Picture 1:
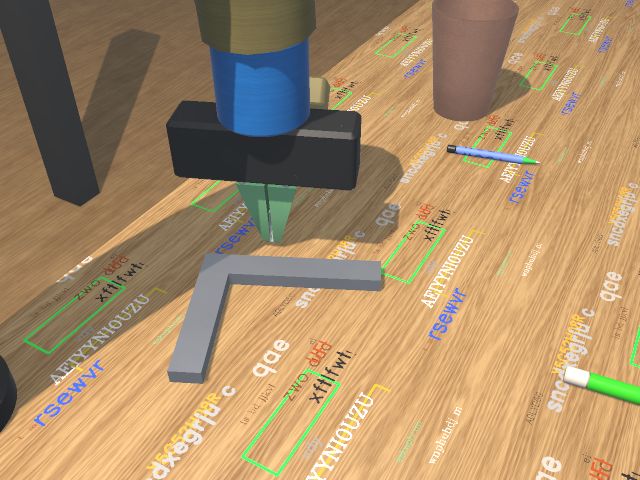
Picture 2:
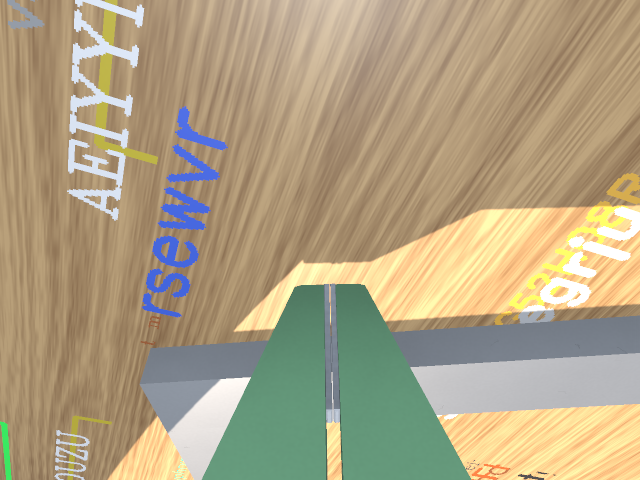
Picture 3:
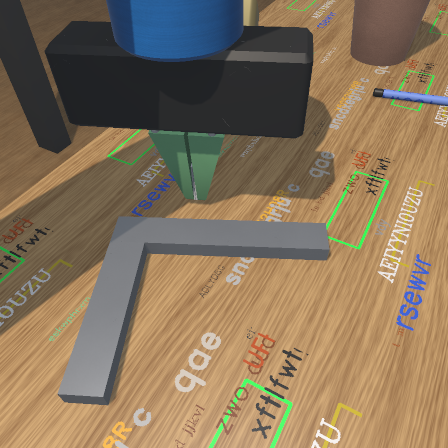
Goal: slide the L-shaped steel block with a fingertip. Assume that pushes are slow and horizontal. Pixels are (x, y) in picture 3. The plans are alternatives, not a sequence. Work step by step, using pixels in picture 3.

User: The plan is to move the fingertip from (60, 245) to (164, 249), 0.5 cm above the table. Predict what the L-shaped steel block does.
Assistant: Center of mass: (178, 265)
Looking along the push, its line passes 1.3 cm left of the center of mass.
Pushing on the left turns it clockwise.
Answer: It slides, and turns clockwise by about 10° (seen from above).

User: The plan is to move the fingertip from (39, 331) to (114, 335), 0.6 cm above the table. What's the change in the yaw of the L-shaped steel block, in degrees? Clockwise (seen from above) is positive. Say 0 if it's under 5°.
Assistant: Center of mass: (178, 265)
Looking along the push, its line passes 4.9 cm right of the center of mass.
Pushing on the right turns it counterclockwise.
Answer: -13

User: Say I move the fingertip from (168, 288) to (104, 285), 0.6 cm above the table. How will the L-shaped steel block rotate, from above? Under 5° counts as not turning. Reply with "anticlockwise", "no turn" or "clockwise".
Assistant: Center of mass: (178, 265)
Looking along the push, its line passes 1.7 cm left of the center of mass.
Pushing on the left turns it clockwise.
Answer: clockwise

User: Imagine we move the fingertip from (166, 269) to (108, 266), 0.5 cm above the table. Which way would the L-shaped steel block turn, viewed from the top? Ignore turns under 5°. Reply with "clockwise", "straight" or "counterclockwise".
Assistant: Center of mass: (178, 265)
Looking along the push, its line passes 0.2 cm left of the center of mass.
That leaves almost no lever to turn it.
Answer: straight

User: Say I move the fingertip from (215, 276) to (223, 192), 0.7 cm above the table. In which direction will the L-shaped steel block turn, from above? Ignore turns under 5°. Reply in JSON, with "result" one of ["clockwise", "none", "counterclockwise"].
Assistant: Center of mass: (178, 265)
Looking along the push, its line passes 2.4 cm right of the center of mass.
Pushing on the right turns it counterclockwise.
Answer: {"result": "counterclockwise"}

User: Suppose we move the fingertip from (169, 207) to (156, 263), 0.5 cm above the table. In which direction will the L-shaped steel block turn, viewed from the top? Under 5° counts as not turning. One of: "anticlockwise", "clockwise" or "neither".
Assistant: Center of mass: (178, 265)
Looking along the push, its line passes 1.4 cm right of the center of mass.
Pushing on the right turns it counterclockwise.
Answer: anticlockwise

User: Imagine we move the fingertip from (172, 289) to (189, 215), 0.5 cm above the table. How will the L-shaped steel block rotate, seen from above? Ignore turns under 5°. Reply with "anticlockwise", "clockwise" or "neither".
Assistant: Center of mass: (178, 265)
The line of the push goes through the center of mass.
That leaves almost no lever to turn it.
Answer: neither

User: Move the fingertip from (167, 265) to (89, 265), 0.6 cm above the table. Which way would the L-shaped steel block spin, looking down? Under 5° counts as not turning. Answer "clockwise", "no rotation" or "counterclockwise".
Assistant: Center of mass: (178, 265)
The line of the push goes through the center of mass.
That leaves almost no lever to turn it.
Answer: no rotation
